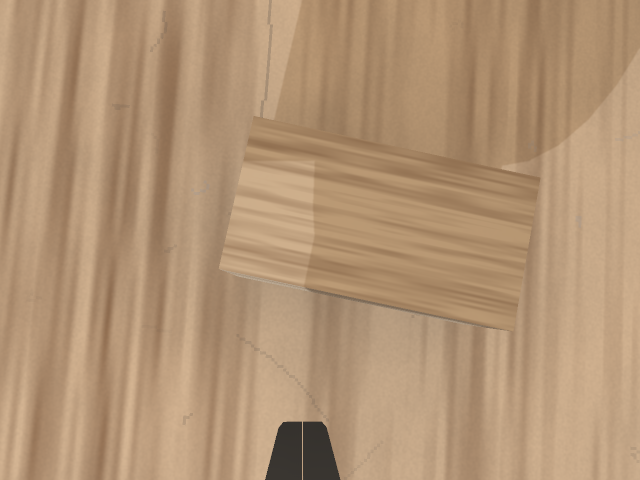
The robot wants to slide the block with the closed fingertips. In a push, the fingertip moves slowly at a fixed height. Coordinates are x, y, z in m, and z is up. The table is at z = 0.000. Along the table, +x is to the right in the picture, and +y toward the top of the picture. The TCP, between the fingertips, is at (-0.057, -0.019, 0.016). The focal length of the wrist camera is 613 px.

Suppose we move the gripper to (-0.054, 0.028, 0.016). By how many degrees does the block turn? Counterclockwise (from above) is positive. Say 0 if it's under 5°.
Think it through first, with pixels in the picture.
The push goes from (302, 426) to (315, 186).
In the picture, it goes mostly up.
The center of mass is at (371, 233).
The push's line passes left of the center of mass.
Pushing up, left of the center of mass, turns it clockwise.
Answer: -40
